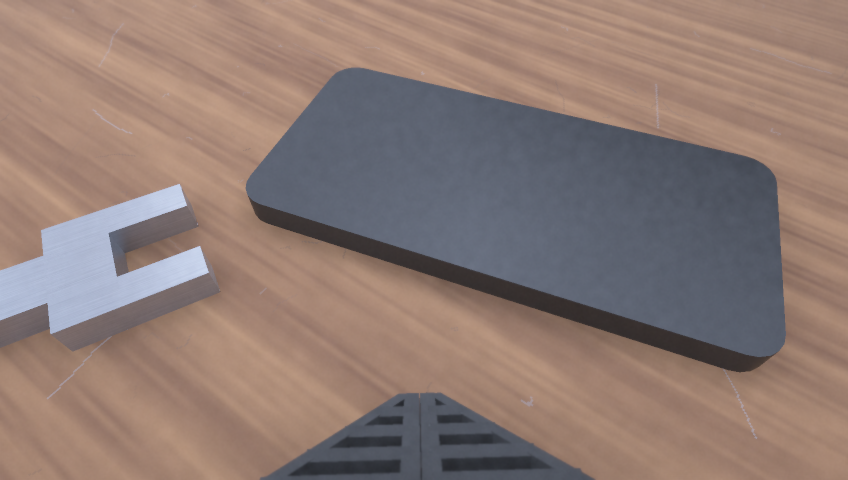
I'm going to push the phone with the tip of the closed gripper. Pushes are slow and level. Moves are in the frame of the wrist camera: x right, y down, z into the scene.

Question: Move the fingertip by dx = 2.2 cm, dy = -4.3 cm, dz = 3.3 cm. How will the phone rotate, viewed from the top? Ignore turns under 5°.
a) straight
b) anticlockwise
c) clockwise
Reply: a

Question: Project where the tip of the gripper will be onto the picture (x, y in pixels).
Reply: [495, 227]

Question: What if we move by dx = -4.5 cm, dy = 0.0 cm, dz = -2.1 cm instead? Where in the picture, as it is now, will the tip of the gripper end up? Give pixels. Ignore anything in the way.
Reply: [178, 447]

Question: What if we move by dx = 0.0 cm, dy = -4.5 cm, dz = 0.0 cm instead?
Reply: [419, 214]
